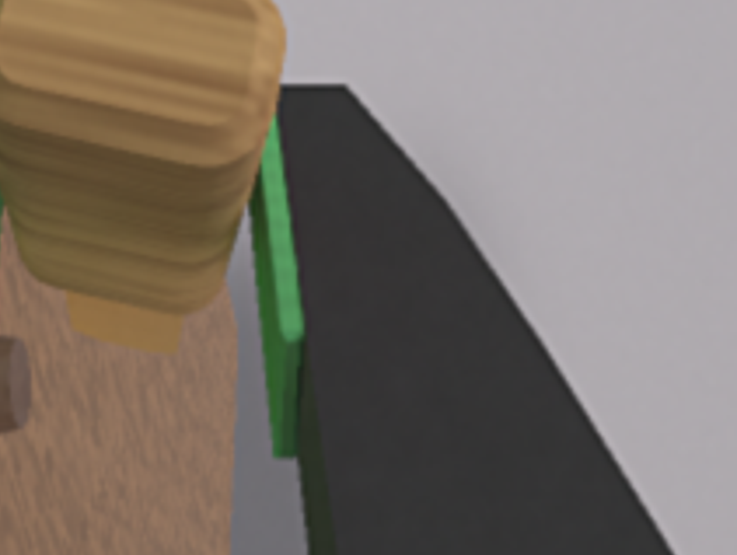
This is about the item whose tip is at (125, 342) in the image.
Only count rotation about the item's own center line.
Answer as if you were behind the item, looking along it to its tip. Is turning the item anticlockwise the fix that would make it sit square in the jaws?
Yes
